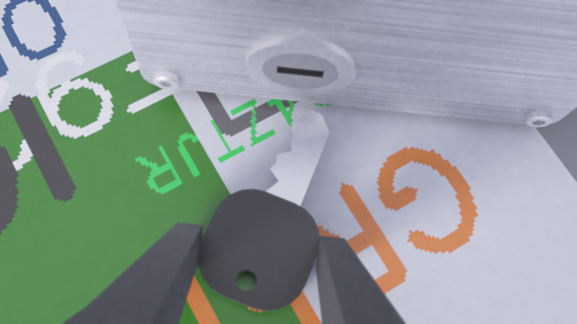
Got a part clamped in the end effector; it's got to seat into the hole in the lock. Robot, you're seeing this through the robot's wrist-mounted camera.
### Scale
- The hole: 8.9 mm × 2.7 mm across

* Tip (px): (315, 113)
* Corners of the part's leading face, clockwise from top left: (309, 109), (321, 114), (320, 117), (308, 113)
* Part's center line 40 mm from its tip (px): (240, 295)
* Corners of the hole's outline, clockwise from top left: (277, 66), (324, 71), (322, 77), (276, 72)
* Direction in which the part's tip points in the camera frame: [0.37, -0.89, 0.27]
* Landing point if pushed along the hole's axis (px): (315, 102)

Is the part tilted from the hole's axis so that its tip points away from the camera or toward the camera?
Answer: Toward

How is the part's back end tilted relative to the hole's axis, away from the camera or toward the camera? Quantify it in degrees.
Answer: Away, 2°

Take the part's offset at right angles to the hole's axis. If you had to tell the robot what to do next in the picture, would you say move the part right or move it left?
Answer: I'd say move it left.

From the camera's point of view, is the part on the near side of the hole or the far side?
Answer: The far side.

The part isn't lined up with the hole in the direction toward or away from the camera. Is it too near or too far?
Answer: Too far

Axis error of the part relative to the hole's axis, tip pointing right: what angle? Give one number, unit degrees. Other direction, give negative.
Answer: 17

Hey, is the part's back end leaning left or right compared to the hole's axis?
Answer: Left
